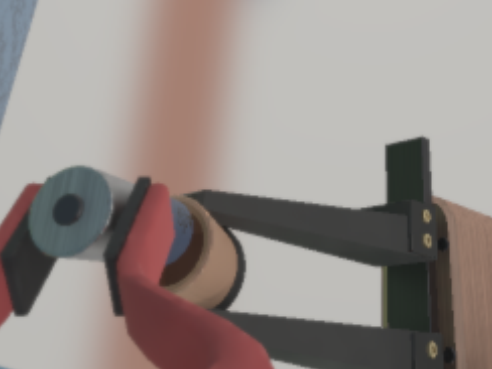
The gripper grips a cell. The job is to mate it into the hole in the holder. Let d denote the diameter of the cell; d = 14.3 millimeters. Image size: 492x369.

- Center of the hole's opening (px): (166, 244)
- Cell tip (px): (162, 231)
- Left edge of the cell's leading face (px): (132, 231)
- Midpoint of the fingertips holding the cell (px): (104, 204)
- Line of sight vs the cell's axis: 18.6 degrees
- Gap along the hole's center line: 5 mm
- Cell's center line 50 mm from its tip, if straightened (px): (90, 172)
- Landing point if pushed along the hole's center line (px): (167, 235)
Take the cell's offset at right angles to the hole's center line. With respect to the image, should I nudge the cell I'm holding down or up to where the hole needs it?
down
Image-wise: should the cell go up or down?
Down
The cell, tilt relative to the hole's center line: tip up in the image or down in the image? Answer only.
Up
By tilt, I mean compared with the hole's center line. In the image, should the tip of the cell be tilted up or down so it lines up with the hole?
down
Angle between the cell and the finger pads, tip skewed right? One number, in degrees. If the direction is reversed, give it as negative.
+2.3
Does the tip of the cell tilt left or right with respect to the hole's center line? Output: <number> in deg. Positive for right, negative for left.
+2.3
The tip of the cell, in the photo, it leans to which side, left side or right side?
right
